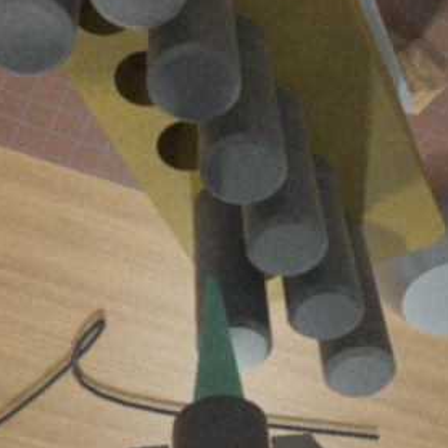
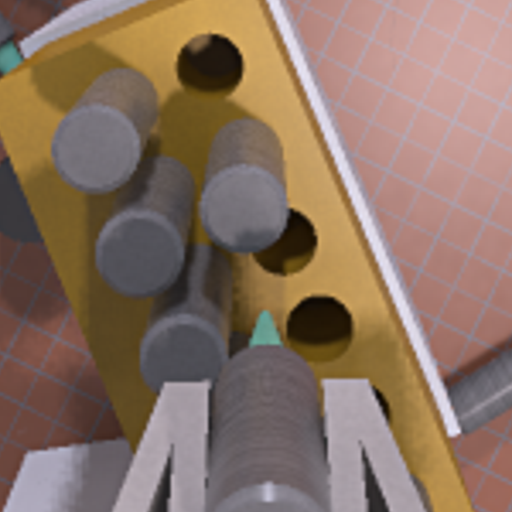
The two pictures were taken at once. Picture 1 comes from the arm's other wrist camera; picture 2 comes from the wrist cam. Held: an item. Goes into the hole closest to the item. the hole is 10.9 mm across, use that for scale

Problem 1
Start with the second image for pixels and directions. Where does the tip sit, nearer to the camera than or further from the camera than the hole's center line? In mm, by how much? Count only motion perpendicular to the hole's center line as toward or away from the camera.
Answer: 0 mm

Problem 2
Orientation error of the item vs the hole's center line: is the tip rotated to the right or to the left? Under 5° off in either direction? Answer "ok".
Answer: ok

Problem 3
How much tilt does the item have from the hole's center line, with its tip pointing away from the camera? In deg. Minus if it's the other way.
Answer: 0.0

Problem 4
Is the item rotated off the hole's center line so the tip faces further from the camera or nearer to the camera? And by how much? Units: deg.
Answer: 0.0°

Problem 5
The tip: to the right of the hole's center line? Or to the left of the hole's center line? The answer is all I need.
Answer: left
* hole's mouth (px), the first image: (187, 146)
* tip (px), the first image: (212, 279)
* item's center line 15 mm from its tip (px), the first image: (216, 356)
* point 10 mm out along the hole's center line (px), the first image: (188, 180)
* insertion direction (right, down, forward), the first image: [-0.09, -0.58, 0.81]
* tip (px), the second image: (265, 316)
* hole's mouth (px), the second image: (283, 241)
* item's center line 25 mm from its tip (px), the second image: (266, 391)
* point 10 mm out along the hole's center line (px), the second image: (284, 260)
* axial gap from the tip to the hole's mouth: 34 mm
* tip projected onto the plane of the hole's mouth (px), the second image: (264, 242)
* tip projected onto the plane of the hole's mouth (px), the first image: (205, 144)
